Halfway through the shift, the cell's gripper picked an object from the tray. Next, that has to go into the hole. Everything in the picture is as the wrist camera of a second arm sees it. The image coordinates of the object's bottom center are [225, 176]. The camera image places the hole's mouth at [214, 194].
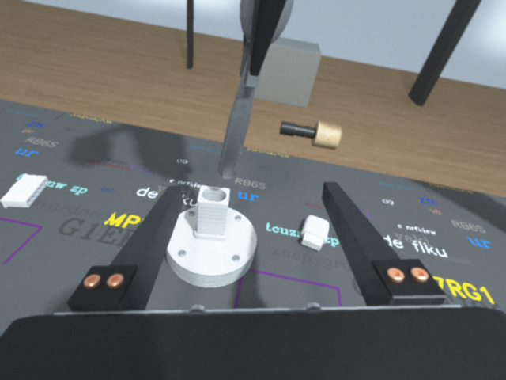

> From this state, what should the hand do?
Swing the object's back end 6° left and 4° toward the camera, pivoting on its bottom. Turn it 7° clockwise, as seen from its back end. Move the object 7.4 mm left. Then push it straight in.
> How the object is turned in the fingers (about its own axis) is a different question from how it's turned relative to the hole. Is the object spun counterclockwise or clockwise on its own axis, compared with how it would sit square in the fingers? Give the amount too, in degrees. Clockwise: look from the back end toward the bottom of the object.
6° clockwise
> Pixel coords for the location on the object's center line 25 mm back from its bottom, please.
[232, 147]
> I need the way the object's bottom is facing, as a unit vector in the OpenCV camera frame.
[-0.24, 0.80, 0.55]
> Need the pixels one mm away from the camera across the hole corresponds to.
0.8
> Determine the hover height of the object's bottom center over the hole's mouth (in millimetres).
19.3
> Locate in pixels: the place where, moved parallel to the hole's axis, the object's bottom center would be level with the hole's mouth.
[223, 196]
